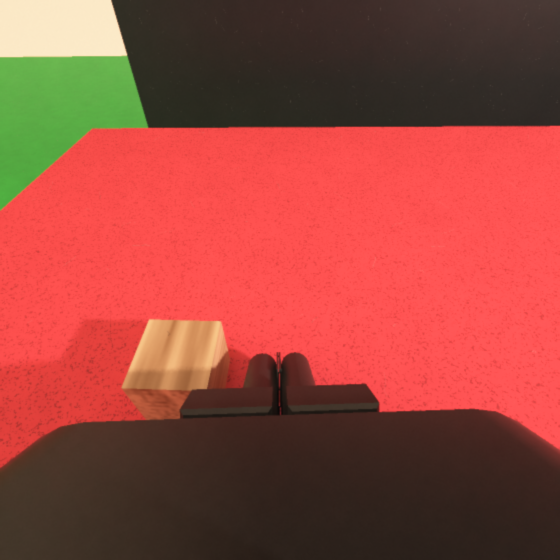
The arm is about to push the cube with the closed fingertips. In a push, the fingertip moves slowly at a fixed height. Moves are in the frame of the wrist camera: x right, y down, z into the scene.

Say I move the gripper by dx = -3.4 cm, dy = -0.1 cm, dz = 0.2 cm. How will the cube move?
It slides along with almost no turn.
